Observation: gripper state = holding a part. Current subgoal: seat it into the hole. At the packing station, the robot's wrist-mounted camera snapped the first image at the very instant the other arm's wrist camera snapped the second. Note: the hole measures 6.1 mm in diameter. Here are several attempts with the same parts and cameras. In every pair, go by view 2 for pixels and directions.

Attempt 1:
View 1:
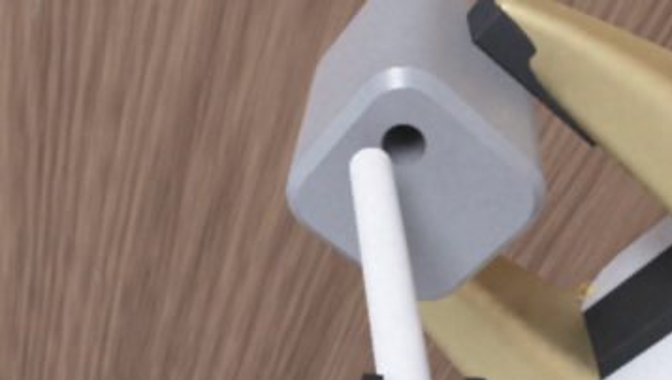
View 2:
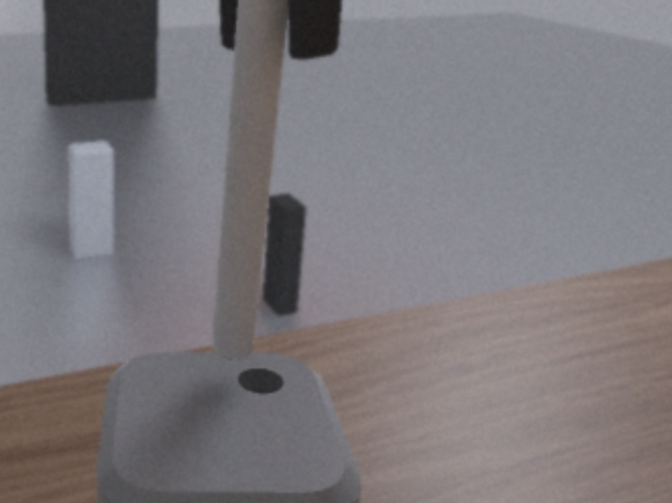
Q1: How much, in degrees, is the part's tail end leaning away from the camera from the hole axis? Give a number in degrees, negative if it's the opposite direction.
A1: -10.2
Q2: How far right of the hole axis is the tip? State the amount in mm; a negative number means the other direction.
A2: -4.0
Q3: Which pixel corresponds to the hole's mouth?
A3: (260, 380)
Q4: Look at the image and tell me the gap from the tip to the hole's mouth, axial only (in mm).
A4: 3.2 mm

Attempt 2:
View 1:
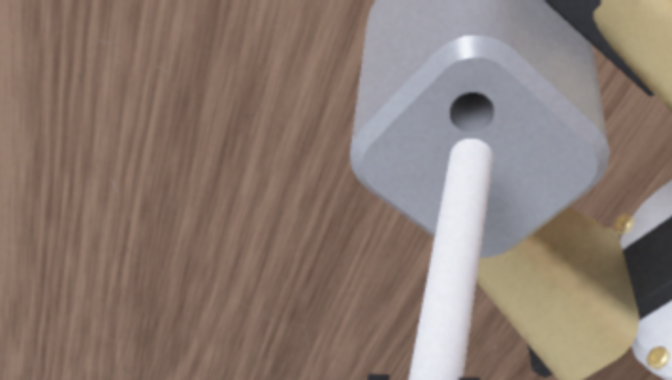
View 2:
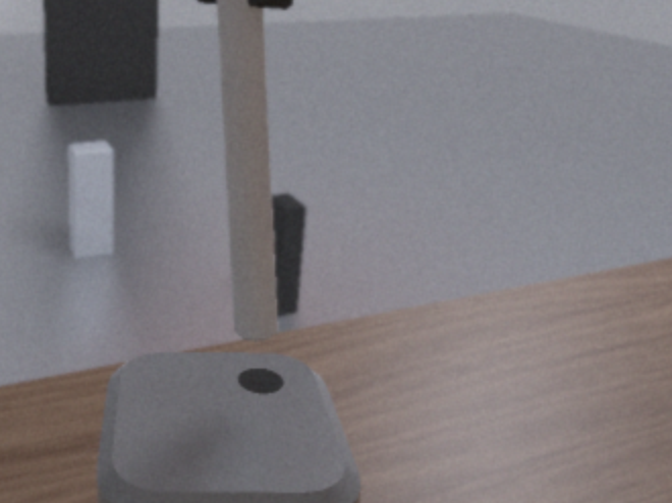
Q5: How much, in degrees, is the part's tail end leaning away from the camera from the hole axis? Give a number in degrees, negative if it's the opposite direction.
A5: +3.6
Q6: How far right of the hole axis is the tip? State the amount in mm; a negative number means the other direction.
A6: -0.8
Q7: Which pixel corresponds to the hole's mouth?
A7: (260, 380)
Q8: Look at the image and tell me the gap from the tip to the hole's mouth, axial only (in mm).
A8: 7.3 mm
